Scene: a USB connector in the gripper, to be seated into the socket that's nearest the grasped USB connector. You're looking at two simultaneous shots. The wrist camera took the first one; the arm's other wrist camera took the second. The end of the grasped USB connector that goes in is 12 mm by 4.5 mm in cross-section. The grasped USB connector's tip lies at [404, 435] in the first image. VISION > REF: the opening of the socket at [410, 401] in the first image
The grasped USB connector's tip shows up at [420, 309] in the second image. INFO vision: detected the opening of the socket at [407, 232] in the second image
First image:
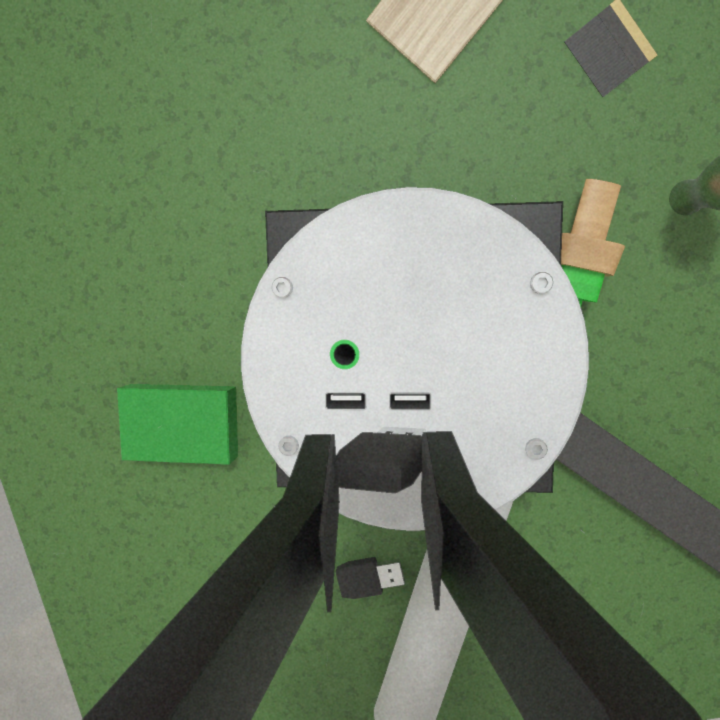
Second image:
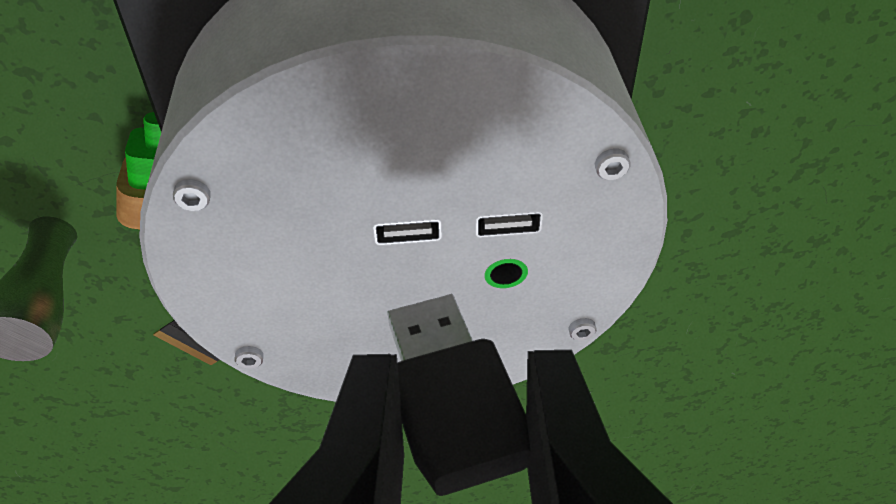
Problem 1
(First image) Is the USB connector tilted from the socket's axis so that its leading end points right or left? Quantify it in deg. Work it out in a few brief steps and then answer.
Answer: Leading end at [404, 435]
30 mm back along its center line: [370, 471]
If it were straight, that would be at [401, 474]
The difference has a component of 30.6 px left
At about 4.65 px/mm, that's 30.6 / 4.65 = 6.6 mm
Its tail end leans asin(6.6 / 30) = 13° that way, so its leading end points right
Answer: Right, 13 deg

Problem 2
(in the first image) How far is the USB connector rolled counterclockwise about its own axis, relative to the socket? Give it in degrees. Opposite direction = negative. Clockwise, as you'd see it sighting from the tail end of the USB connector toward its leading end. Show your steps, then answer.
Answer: Across its leading end, its midline runs from [383, 434] to [426, 436]
Matched to the socket, that would run from [383, 433] to [426, 436]
So it's rolled about 1° counterclockwise
Answer: 1

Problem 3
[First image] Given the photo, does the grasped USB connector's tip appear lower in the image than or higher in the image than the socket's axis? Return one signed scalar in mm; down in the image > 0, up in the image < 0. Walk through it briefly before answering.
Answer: Leading end at [404, 435], socket at [410, 401]
Gap along the axis ≈ 23.6 mm
Pushed straight in, it lands at [406, 414]
Its miss has a component of 13.6 px down in the image
Scale that way ≈ 3.09 px/mm
Offset = 13.6 / 3.09 = 4.4 mm
Answer: 4.4
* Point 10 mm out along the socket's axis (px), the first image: [409, 408]
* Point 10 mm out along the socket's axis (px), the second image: [410, 269]
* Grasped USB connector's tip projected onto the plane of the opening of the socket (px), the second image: [412, 216]

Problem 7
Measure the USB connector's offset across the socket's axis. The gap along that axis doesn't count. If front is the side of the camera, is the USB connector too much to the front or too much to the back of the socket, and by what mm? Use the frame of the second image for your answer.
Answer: Too much to the front, 4.4 mm.

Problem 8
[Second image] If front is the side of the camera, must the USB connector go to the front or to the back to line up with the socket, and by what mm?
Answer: To the back, 4.4 mm.

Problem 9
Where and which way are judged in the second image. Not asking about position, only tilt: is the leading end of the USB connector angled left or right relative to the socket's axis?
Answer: Left
